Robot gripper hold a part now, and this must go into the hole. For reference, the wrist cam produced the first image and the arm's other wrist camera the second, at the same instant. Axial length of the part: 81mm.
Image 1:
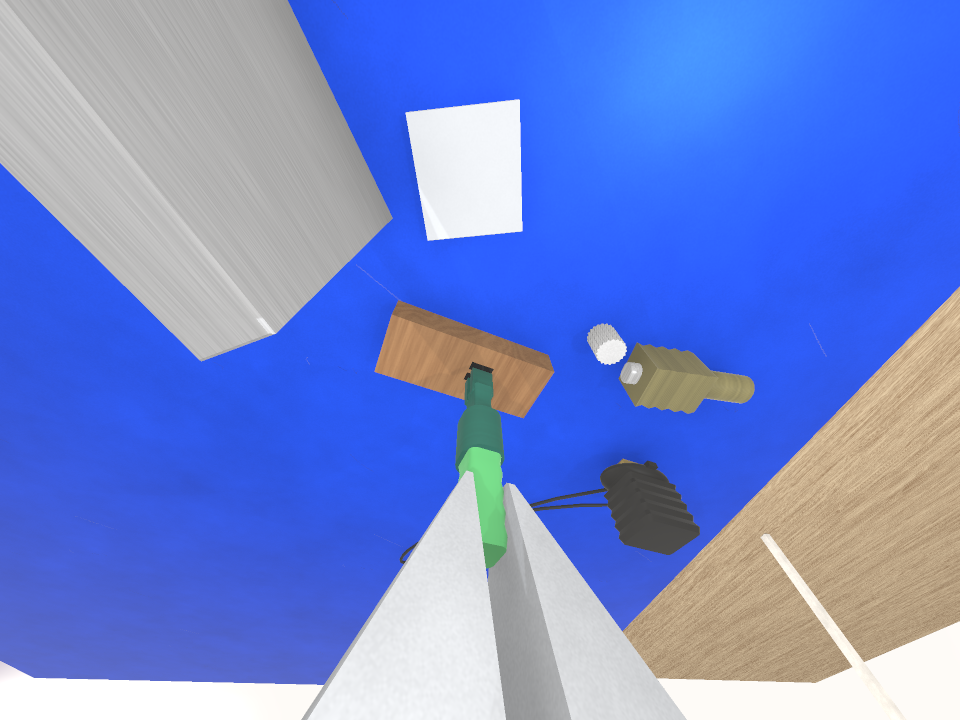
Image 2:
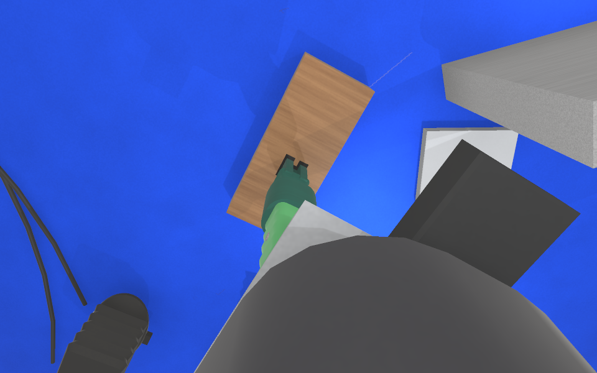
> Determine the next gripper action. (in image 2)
It's lined up and straight, so guide it straight in.
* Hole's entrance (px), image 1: (478,374)
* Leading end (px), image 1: (478,377)
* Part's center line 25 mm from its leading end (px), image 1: (479,414)
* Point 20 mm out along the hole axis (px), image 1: (478,401)
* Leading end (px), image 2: (291,171)
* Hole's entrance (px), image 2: (291,169)
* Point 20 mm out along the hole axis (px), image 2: (291,186)
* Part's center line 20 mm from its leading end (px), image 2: (291,189)
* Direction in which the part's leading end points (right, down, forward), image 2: [0.00, -0.37, 0.93]
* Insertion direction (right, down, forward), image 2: [0.00, -0.37, 0.93]
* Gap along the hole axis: 0.3 cm
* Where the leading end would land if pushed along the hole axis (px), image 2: (292,169)
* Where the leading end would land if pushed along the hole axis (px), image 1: (478,374)
